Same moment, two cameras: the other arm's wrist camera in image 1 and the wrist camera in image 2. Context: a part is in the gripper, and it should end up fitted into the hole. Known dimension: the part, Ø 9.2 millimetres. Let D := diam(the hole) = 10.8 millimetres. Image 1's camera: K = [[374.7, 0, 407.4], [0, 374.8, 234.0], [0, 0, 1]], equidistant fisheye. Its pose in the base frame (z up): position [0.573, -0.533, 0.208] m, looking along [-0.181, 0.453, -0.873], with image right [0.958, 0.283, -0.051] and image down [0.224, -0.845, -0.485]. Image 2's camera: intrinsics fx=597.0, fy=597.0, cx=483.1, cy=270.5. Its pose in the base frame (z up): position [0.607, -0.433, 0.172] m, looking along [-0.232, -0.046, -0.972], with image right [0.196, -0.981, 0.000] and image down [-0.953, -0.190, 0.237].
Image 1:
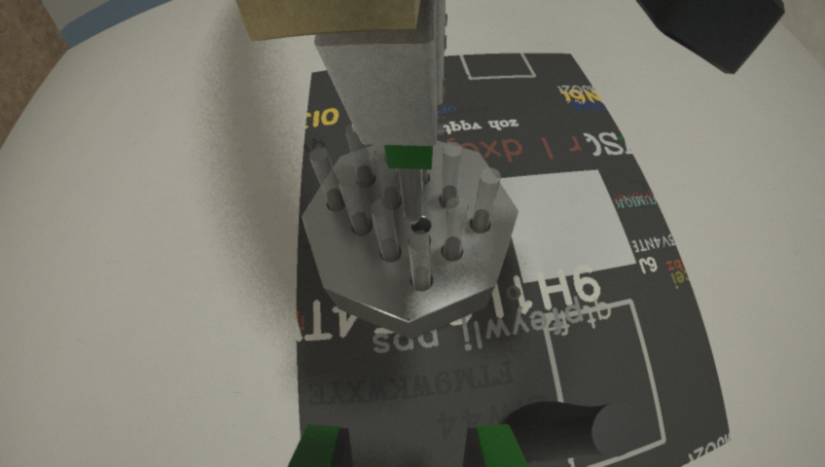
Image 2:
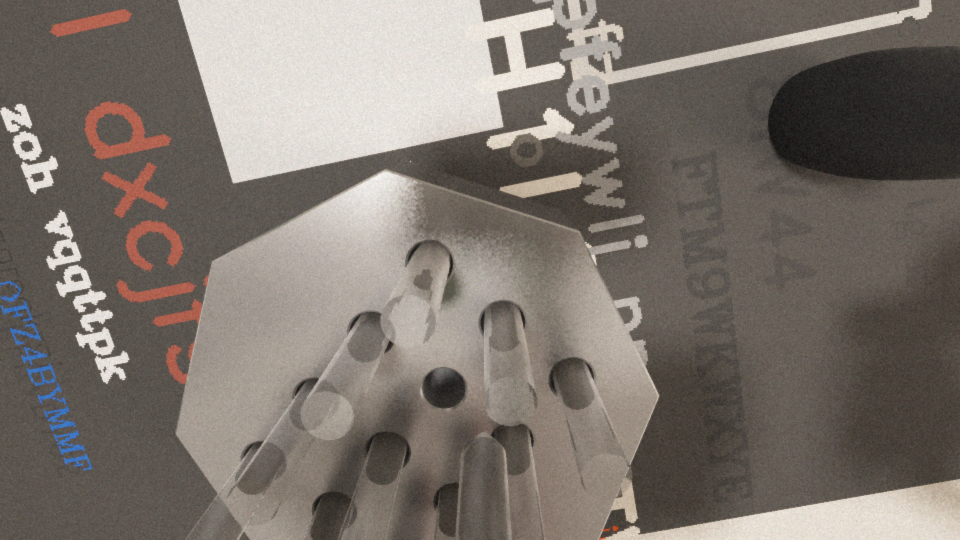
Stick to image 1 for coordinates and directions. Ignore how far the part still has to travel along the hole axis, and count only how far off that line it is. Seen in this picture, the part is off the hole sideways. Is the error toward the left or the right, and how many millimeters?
Toward the left, 3.4 mm
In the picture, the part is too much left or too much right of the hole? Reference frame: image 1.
Too much left
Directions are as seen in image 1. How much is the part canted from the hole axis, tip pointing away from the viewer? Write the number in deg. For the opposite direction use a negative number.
0.0
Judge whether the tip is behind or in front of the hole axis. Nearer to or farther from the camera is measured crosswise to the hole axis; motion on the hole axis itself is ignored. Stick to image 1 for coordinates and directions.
In front
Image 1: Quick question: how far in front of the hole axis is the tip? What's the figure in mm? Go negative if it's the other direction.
+9.5
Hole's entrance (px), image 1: [421, 225]
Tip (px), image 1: [414, 222]
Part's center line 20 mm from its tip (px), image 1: [412, 198]
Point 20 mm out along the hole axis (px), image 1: [420, 204]
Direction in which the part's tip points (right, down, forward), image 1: [0.05, 0.48, 0.87]
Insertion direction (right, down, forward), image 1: [0.05, 0.48, 0.87]
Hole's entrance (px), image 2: [443, 389]
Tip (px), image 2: [483, 436]
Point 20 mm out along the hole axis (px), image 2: [437, 429]
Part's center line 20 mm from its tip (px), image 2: [483, 492]
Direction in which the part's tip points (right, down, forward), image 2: [0.00, -0.24, 0.97]
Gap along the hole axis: 19.2 mm
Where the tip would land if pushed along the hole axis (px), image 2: [483, 397]
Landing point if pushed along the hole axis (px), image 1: [415, 241]
